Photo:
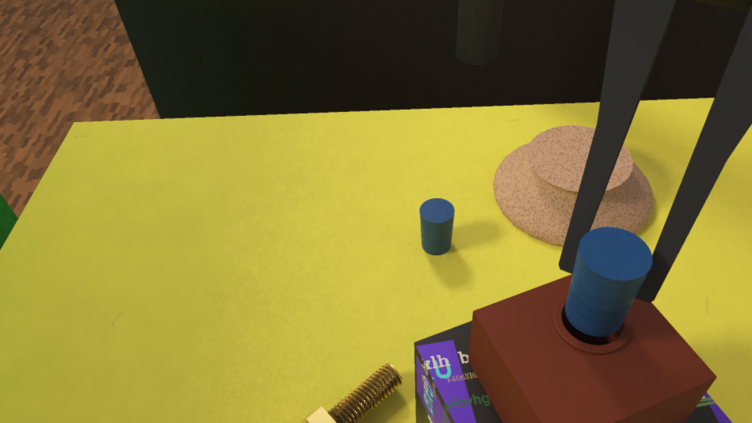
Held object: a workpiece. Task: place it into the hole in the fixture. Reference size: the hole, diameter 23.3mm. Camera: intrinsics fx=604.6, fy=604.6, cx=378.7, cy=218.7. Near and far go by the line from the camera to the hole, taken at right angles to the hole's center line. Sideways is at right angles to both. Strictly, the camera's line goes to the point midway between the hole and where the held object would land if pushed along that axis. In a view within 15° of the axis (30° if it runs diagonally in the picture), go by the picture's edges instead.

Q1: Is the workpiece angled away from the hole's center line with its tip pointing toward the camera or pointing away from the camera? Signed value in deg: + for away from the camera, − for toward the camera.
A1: -0.2

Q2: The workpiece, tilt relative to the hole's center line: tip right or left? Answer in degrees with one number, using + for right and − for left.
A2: 0.0
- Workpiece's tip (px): (593, 312)
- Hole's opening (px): (592, 319)
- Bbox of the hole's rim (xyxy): [561, 295, 623, 345]
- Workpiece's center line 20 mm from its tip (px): (605, 280)
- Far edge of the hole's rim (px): (599, 297)
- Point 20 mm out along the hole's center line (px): (603, 288)
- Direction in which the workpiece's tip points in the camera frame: [0.05, 0.69, 0.72]
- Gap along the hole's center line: 4.3 mm
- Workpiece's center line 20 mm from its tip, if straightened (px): (605, 280)
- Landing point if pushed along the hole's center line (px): (591, 318)
